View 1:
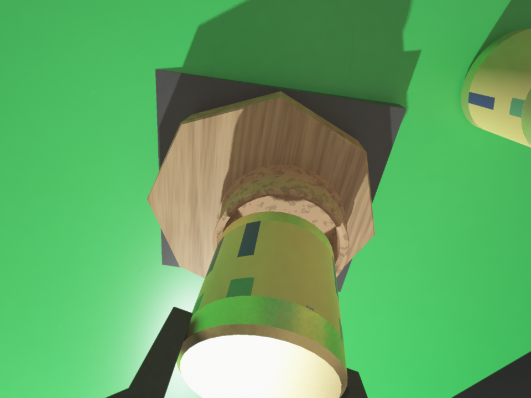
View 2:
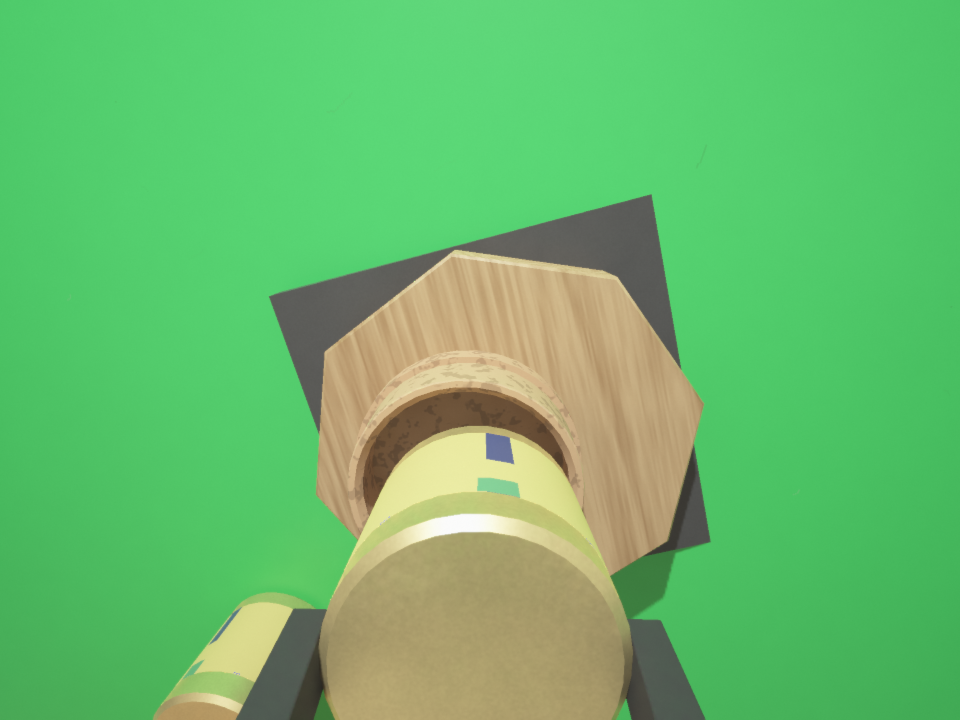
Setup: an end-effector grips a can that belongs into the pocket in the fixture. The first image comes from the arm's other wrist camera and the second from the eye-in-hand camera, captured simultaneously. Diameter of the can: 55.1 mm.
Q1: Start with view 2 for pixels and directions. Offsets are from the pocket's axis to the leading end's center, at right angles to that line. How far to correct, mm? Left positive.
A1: 3.8 mm
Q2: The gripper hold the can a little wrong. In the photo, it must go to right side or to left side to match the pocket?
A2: Left side
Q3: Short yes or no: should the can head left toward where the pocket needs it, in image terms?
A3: Yes
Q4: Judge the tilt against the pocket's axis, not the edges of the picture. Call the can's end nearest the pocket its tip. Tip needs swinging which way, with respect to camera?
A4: Toward the camera.
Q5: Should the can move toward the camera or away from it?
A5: toward
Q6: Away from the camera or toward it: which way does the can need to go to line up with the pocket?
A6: toward
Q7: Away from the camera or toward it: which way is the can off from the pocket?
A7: away
